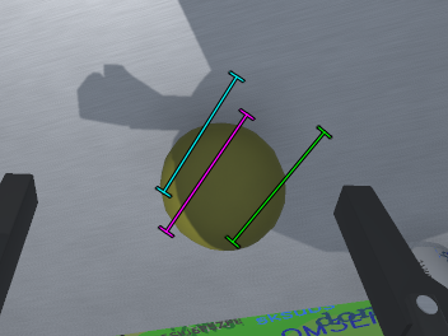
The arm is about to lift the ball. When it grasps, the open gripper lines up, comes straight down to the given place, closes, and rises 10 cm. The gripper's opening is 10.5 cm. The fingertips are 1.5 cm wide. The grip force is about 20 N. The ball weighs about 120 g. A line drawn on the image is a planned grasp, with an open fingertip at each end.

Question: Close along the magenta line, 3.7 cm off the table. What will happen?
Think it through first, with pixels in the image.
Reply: Open fingertips: (166, 231) and (246, 114)
Way in: clear.
The fingers overlap it by 3.5 cm from their tips.
Width at the pads: 7.1 cm
Once gripped, the pads press on it about 10° from head-on.
Weight: about 120 g
Center of mass: (221, 184), 1.3 cm horizontally from the middle of where it's gripped
The pads can hold that.
Answer: It's held firmly, and lifts cleanly.
